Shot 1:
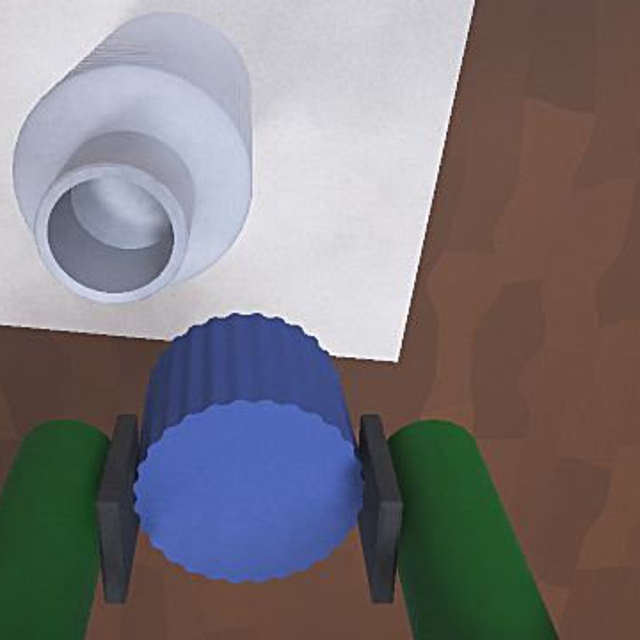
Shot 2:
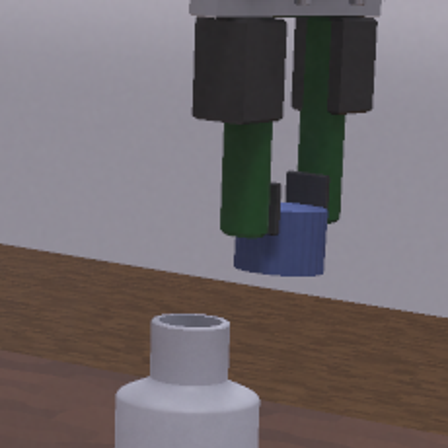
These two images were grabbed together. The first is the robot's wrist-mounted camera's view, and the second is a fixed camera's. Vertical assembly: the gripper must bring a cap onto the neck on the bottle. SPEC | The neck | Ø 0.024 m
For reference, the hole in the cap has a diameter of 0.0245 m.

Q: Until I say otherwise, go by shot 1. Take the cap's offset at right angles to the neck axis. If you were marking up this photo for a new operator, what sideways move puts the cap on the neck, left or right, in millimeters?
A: Left, 23.8 mm

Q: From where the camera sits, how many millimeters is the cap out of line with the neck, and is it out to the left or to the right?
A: 23.8 mm, to the right

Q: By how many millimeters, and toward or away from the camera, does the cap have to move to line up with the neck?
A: 14.0 mm toward the camera.

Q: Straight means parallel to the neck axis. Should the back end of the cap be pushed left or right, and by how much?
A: Left, 2°

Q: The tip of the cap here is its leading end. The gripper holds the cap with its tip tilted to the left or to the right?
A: The tip is tilted to the left.

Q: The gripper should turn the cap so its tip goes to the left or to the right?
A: So the tip goes to the right.
